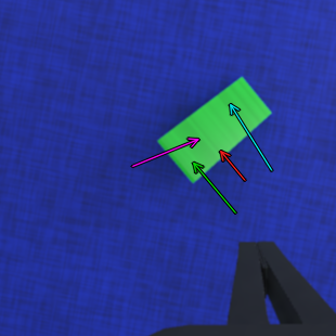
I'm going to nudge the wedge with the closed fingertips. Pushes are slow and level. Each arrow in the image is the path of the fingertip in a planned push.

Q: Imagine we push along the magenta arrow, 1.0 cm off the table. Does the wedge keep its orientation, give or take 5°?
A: Yes
